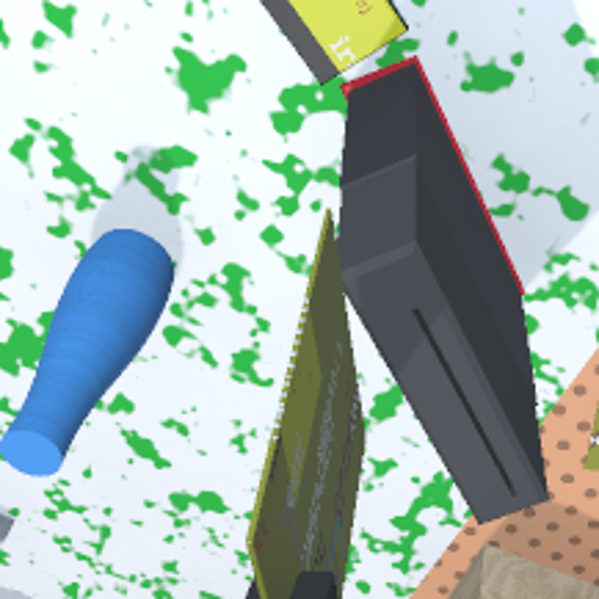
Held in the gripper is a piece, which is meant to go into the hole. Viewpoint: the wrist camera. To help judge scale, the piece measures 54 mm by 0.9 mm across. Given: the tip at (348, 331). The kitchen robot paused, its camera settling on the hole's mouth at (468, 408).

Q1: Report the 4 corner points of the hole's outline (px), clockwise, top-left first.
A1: (413, 313), (419, 311), (516, 492), (511, 494)
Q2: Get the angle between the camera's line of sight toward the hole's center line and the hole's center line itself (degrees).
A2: 35
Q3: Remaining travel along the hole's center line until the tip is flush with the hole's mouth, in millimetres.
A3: 8 mm
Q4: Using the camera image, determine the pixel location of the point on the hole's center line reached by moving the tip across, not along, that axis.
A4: (470, 430)
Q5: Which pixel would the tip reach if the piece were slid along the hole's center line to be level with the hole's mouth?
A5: (349, 311)
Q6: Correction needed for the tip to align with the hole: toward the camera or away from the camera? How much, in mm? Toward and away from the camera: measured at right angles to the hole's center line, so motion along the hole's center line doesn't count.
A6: 24 mm away
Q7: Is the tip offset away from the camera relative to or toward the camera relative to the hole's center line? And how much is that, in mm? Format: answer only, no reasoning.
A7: 24 mm toward
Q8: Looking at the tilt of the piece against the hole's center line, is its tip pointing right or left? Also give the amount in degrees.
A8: 4° right
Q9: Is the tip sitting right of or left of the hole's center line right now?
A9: Left
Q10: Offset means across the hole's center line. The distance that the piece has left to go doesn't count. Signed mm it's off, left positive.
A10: 25 mm
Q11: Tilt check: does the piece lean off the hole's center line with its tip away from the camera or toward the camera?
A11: Toward
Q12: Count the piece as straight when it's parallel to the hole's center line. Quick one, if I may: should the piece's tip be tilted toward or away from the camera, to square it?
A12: Away
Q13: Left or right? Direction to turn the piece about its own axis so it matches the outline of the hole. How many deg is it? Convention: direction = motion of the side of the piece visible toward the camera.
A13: 20° left
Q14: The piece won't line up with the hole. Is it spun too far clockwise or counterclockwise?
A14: It's spun 20° too far clockwise.
